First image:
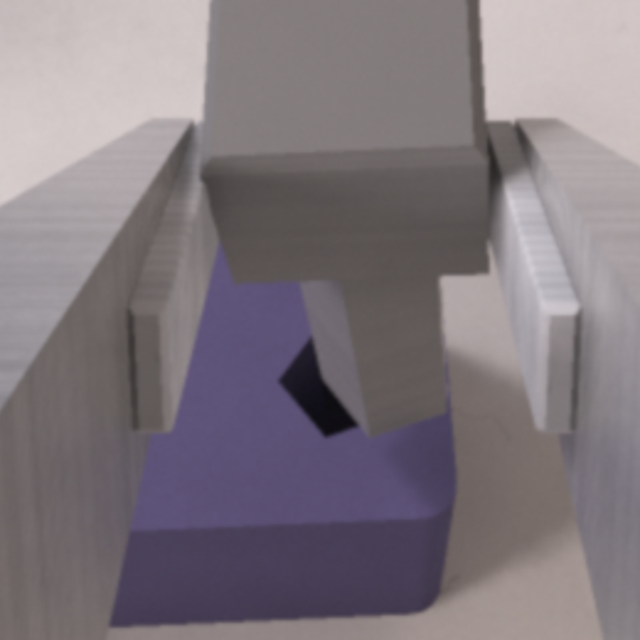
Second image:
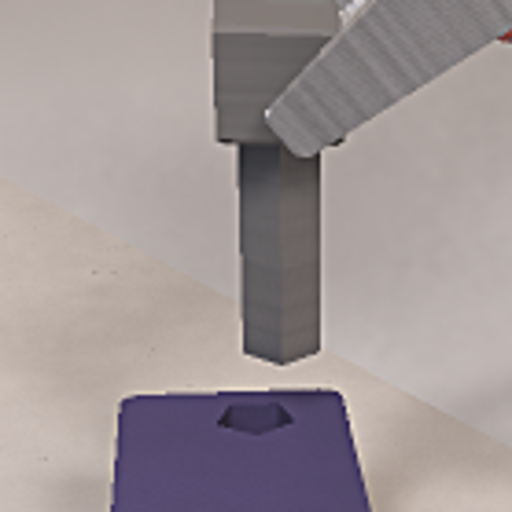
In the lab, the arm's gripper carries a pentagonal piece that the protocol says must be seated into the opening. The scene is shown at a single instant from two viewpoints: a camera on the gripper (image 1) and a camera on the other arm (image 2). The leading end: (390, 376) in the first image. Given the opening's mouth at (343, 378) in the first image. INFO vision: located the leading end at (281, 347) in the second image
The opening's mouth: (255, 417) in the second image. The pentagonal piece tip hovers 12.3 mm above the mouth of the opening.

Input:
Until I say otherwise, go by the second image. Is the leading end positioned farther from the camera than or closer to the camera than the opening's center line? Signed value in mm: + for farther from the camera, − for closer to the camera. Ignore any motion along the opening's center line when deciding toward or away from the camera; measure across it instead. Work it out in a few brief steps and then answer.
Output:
The second image: leading end at (281, 347), opening at (255, 417)
The first image: leading end at (390, 376), opening at (343, 378)
Let g be the gap along the axis, d the offset away from the second image's camera, and s the offset to the right in the second image
s ≈ 5.3 mm
In the second image it looks 13.3 mm out along the axis: 0.9 g + 0.43 d = 13.3
In the first image it looks 5.2 mm across the axis (right is positive): 1.0 d - 0.02 s = 5.2
Solving: g = 12.2 mm, d = 5.3 mm
=> 5.3
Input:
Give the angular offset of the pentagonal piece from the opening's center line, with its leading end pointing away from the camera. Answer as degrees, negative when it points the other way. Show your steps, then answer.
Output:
If it were straight, the pentagonal piece would be seen about 67° from end-on
It's seen about 63° from end-on
Its back end leans 67 - 63 = 4° closer to the camera, so its leading end points farther from the camera
=> 4
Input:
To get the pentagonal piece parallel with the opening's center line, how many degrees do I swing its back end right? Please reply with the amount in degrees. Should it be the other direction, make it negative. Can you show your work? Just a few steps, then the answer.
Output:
Leading end at (281, 347)
50 mm back along its center line: (278, 84)
If it were straight, that would be at (273, 78)
The difference has a component of 4.2 px right
At about 5.9 px/mm, that's 4.2 / 5.9 = 0.7 mm
Its back end leans asin(0.7 / 50) = 1° that way, so its leading end points left
=> -1
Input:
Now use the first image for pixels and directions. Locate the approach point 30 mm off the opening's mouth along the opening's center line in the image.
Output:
(342, 255)
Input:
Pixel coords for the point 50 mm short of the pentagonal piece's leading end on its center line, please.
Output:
(354, 131)
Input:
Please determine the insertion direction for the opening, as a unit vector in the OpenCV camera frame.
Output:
[0.00, 0.53, 0.85]
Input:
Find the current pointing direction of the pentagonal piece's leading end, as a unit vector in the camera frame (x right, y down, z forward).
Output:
[0.08, 0.52, 0.85]
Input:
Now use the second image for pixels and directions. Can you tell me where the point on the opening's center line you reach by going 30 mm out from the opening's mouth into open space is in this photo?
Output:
(249, 267)
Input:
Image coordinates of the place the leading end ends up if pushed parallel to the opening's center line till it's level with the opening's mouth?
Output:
(282, 405)
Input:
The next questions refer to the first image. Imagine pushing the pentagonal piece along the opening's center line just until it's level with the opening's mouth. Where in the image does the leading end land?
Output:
(388, 420)
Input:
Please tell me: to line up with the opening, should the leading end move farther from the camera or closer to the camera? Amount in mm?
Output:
farther, 5.2 mm
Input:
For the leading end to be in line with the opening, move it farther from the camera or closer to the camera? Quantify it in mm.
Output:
farther, 5.2 mm
